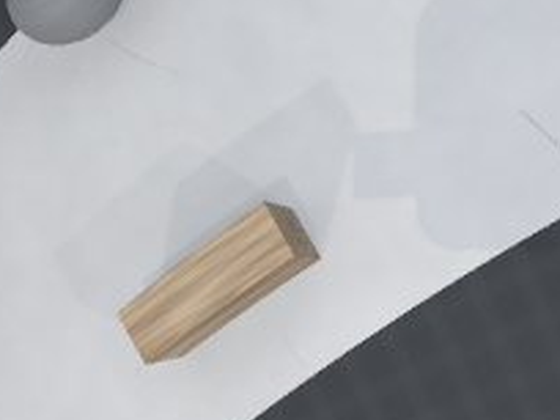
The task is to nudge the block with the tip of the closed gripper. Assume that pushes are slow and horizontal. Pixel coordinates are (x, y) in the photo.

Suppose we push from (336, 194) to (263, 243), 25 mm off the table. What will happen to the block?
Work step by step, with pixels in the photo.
In the photo, it goes mostly left.
The center of mass is at (218, 283). Projected to the push's height, it's at (208, 283).
The push's line passes through the center of mass.
Pushing left, through the center of mass, slides it with almost no turn.
Answer: It slides along with almost no turn.
